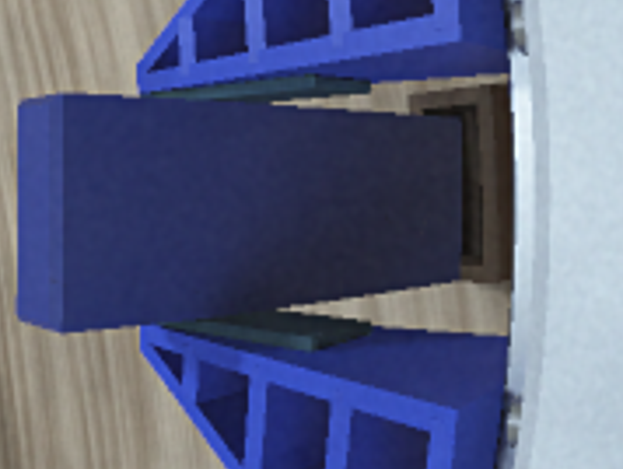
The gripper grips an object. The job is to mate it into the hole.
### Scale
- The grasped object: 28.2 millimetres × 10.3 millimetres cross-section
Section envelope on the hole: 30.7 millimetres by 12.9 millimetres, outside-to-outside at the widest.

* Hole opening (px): (454, 185)
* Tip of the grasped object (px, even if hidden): (442, 199)
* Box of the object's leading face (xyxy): [424, 125, 459, 273]
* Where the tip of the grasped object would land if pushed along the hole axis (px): (473, 195)
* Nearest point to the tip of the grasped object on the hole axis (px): (422, 188)

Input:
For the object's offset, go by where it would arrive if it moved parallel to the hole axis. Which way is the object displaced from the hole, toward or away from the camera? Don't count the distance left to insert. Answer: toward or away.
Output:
toward

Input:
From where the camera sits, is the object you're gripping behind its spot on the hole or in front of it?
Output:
In front

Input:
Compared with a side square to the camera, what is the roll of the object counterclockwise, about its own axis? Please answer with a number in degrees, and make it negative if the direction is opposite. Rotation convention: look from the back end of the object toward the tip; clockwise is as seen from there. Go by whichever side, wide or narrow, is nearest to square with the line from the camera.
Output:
-3

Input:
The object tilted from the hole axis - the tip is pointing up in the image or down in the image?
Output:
Down

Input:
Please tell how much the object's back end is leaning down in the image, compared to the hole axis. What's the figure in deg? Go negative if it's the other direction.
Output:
-2

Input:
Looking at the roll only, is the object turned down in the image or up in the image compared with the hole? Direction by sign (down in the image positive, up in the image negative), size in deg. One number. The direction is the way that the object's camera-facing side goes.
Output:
+2

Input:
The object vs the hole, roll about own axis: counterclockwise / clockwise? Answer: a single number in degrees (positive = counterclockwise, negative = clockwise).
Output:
-2

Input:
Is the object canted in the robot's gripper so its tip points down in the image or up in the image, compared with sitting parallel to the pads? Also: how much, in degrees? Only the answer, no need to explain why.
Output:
Down, 1°

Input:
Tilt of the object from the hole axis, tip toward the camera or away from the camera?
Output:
Toward

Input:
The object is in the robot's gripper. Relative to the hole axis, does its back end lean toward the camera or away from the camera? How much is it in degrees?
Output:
Away, 7°
